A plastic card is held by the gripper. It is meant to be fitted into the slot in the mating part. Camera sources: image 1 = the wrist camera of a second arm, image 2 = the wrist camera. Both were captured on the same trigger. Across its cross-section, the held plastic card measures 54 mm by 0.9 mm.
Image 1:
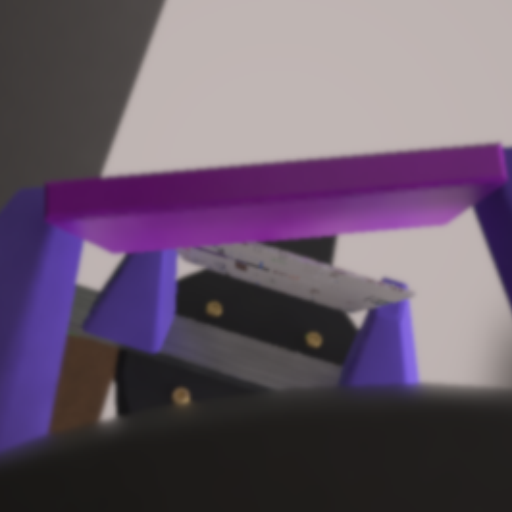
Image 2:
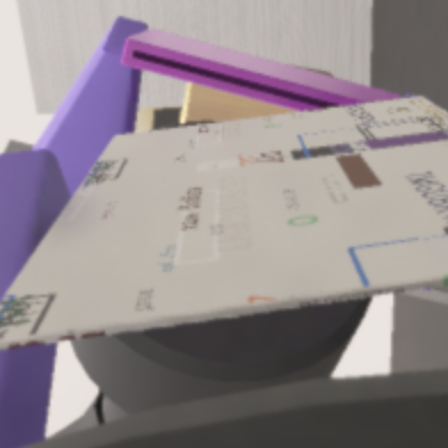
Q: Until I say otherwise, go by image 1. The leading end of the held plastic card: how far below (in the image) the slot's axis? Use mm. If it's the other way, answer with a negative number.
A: +3

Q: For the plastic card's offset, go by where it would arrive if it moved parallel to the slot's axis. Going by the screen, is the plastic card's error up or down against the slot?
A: The error is down on the screen.

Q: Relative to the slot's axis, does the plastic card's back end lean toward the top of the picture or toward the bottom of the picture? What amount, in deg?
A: 0°

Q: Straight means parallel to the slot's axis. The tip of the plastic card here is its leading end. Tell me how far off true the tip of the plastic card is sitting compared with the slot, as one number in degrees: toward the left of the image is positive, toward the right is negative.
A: -3°

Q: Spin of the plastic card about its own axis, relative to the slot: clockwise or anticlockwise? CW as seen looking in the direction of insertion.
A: Anticlockwise

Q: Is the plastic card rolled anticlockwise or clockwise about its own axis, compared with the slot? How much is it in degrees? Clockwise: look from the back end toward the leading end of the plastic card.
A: Anticlockwise, 22°
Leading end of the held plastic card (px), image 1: (281,252)
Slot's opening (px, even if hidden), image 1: (278,225)
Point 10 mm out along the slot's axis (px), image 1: (279,233)
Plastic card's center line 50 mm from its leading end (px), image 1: (272,275)
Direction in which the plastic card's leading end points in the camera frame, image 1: [0.04, -0.21, -0.98]
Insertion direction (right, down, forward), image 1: [-0.01, -0.21, -0.98]
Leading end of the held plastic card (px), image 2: (270,118)
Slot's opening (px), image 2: (275,91)
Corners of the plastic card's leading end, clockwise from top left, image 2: (123,134), (413,97), (414,102), (123,139)
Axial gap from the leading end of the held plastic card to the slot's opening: 12 mm
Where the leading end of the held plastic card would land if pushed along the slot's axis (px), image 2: (270,108)
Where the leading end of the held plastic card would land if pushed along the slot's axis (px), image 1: (280,244)
